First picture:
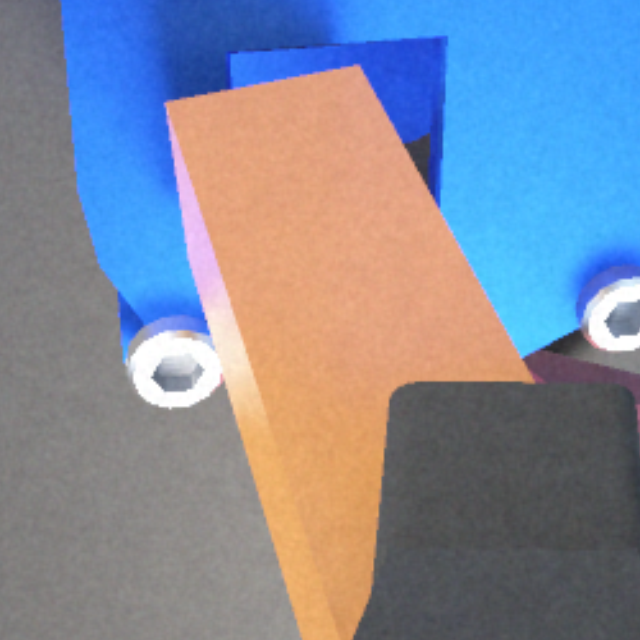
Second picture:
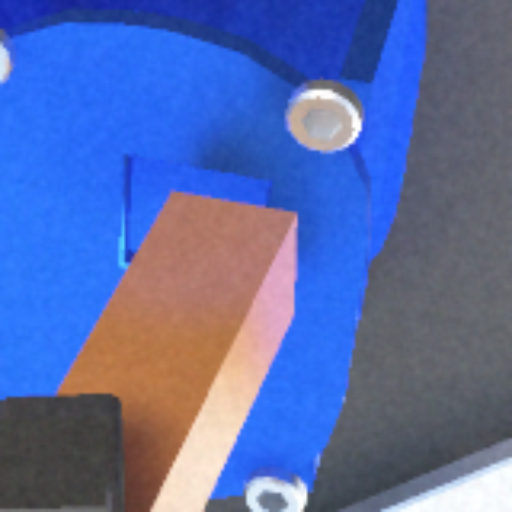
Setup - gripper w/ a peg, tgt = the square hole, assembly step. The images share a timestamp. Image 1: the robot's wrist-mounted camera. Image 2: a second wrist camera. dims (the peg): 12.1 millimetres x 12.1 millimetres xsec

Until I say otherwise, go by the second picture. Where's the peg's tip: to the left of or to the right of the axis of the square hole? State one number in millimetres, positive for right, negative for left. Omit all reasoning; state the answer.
4.6
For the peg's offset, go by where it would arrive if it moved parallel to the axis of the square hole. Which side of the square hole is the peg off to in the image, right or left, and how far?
Right, 4.6 mm
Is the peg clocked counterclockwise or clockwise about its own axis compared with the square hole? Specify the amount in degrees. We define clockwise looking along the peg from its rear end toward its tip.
Counterclockwise, 4.7°
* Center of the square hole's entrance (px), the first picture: (338, 140)
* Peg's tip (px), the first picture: (272, 164)
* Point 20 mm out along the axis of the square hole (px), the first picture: (402, 326)
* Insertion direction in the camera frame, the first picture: [-0.24, -0.47, 0.85]
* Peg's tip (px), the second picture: (233, 253)
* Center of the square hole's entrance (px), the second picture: (192, 225)
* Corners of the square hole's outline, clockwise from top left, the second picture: (126, 156), (268, 182), (256, 291), (122, 264)
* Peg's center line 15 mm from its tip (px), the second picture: (182, 352)
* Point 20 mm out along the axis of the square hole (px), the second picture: (138, 364)
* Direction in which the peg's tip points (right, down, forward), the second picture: [0.38, -0.65, 0.65]
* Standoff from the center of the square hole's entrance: 2.6 mm
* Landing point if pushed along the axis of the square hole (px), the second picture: (240, 236)
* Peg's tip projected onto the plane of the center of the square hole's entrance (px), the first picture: (267, 143)
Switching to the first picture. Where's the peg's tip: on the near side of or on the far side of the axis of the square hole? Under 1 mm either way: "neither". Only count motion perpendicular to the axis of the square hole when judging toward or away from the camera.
Near side
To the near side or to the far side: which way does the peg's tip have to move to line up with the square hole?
Far side
